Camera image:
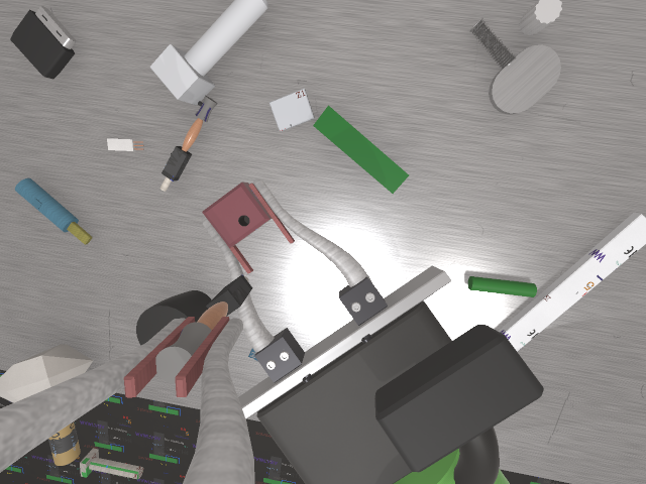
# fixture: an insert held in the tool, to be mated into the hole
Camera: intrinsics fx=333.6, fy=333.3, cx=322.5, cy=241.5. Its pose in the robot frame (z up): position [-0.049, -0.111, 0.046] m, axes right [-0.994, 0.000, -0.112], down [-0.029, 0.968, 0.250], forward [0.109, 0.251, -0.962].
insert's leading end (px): (244, 280)
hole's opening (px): (244, 220)
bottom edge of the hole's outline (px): (244, 226)
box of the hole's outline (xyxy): [238, 215, 249, 226]
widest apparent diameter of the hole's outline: 11 px
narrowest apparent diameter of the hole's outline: 10 px
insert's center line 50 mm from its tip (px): (210, 321)
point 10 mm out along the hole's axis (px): (238, 222)
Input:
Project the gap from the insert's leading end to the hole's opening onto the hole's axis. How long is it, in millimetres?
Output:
Can't tell exactly from nearly end-on: about 0 to 15 mm. A look from the side would help.
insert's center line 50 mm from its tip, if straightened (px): (209, 321)
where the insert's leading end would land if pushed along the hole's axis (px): (245, 279)
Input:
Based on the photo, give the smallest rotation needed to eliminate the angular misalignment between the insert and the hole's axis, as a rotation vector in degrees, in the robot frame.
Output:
[0, 1, 0]
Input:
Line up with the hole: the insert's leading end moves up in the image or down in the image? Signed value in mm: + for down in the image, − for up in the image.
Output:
-28
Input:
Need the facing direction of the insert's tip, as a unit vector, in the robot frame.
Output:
[0.13, 0.11, -0.99]
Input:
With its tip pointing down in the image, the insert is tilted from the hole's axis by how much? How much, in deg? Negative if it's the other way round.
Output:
0.0
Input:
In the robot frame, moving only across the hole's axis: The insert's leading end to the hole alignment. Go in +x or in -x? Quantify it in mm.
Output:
0 mm
